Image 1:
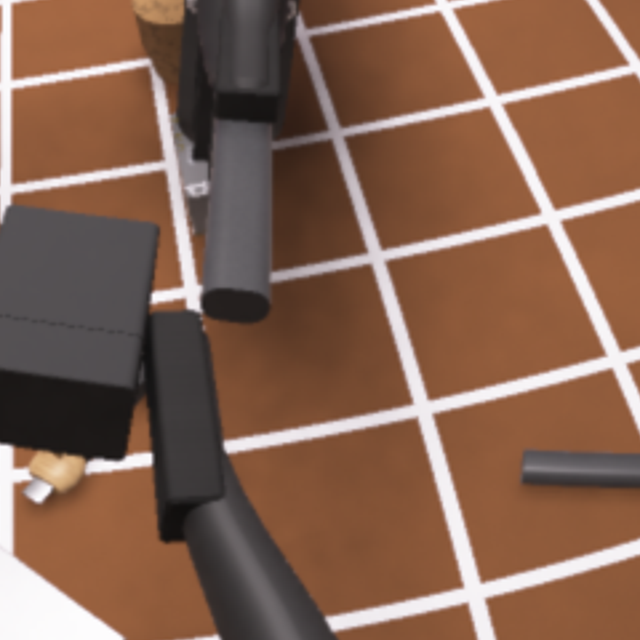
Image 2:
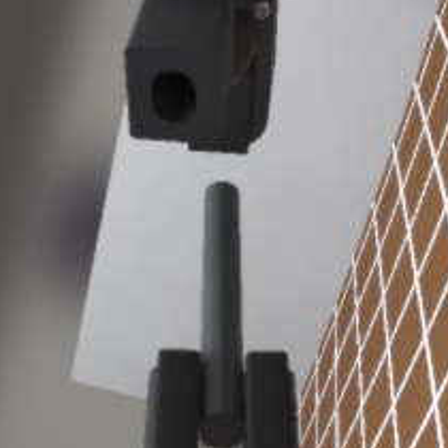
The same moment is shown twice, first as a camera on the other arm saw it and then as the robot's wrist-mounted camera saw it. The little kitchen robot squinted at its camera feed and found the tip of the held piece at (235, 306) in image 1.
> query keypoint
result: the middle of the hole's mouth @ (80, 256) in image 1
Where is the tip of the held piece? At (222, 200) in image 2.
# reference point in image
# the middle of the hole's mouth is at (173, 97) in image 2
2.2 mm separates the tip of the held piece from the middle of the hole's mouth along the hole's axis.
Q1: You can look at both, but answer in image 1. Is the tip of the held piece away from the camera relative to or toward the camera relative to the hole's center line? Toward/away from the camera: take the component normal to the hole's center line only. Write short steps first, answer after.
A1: Image 1: tip at (235, 306), hole at (80, 256)
Image 2: tip at (222, 200), hole at (173, 97)
Let g be the gap along the axis, d the offset away from image 1's camera, and s the offset to the right in image 1
s ≈ 21.4 mm
In image 1 it looks -2.7 mm out along the axis: 0.75 g - 0.66 d + 0.06 s = -2.7
In image 2 it looks 13.4 mm across the axis (right is positive): 0.97 d + 0.23 s = 13.4
Solving: g = 2.4 mm, d = 8.7 mm
Answer: Away
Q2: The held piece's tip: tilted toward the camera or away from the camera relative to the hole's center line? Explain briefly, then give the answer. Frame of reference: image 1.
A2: Tip at (235, 306)
30 mm back along its center line: (241, 173)
If it were straight, that would be at (245, 158)
The difference has a component of 14.7 px away from the camera
At about 4.67 px/mm, that's 14.7 / 4.67 = 3.1 mm
Its back end leans asin(3.1 / 30) = 6° that way, so its tip points toward the camera
Answer: Toward
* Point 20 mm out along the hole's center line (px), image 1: (102, 154)
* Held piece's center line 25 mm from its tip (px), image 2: (222, 301)
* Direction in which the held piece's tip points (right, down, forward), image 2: [0.02, -0.50, 0.86]
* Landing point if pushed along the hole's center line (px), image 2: (223, 193)
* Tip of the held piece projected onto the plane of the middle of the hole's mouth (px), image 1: (234, 318)
